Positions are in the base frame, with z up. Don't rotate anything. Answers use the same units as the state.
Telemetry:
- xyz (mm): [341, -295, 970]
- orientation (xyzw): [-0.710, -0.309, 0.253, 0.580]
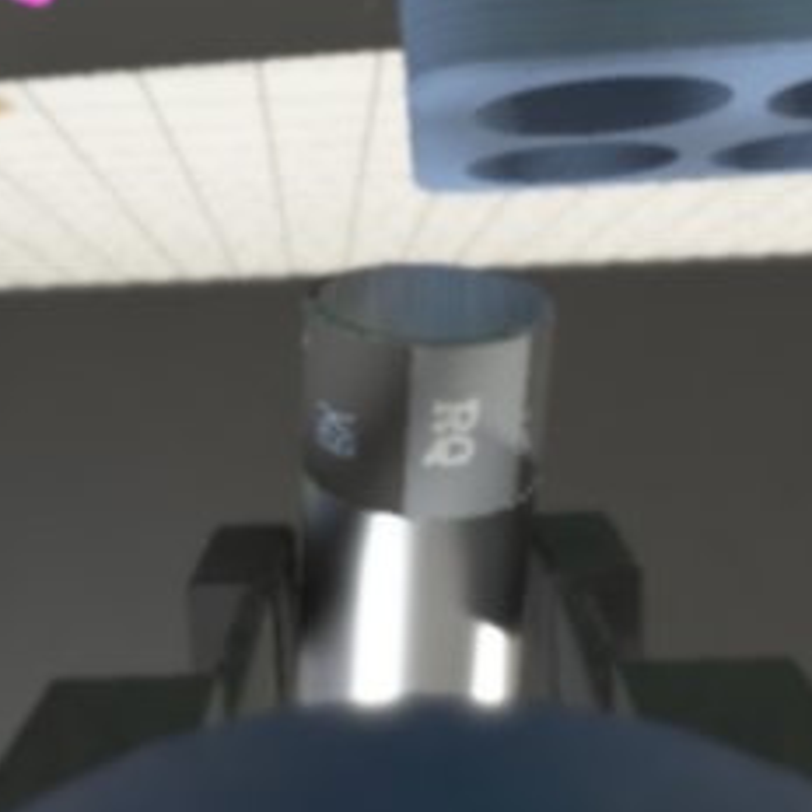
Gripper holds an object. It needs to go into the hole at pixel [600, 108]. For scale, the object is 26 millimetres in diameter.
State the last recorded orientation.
[-0.710, -0.309, 0.253, 0.580]

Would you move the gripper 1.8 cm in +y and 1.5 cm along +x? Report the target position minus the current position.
[15, 18, 0]
